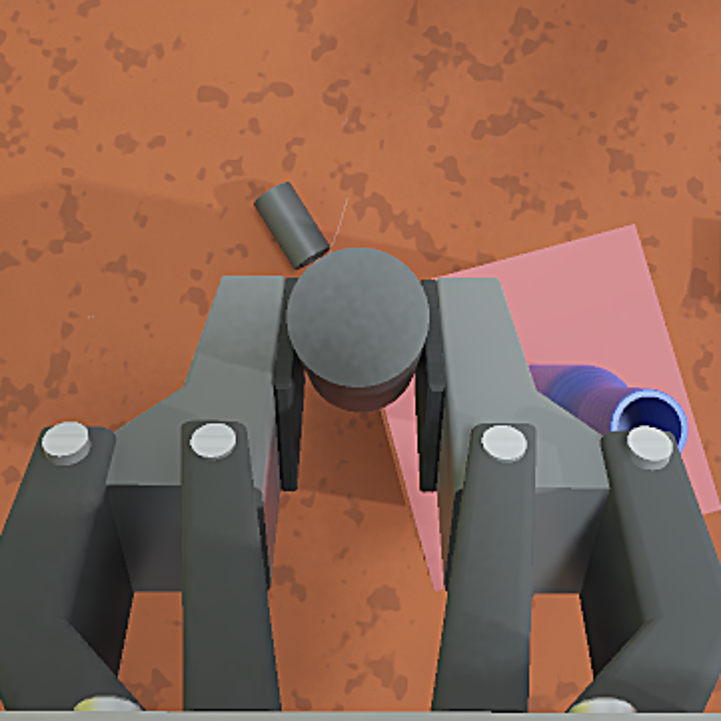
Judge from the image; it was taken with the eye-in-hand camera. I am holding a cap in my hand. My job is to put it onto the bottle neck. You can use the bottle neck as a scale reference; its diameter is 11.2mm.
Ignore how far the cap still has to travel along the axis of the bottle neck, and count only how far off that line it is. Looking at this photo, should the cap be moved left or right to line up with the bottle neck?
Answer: It should be moved right.
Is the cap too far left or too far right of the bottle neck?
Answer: left
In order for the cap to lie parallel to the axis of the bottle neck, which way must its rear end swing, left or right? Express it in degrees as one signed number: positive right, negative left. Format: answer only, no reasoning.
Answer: +1
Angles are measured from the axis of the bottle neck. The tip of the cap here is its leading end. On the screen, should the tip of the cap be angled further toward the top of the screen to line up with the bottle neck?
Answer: Yes
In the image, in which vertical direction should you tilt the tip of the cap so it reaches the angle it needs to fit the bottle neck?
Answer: Up
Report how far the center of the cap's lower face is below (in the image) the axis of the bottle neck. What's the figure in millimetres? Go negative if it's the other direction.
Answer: -10.2
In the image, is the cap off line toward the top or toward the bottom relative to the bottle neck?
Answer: Toward the top
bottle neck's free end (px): (649, 428)
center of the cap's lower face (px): (360, 356)
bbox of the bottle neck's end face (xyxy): [610, 389, 688, 468]
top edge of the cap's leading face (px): (361, 301)
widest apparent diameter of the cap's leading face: 112 px
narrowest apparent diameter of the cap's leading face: 110 px
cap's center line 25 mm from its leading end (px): (358, 321)
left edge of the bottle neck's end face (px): (610, 428)
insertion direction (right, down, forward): [-0.02, 0.11, 0.99]
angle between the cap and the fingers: 53 degrees
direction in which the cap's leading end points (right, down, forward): [0.00, 0.25, 0.97]
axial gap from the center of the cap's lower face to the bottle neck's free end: 2.3 mm
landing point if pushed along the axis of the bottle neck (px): (360, 356)
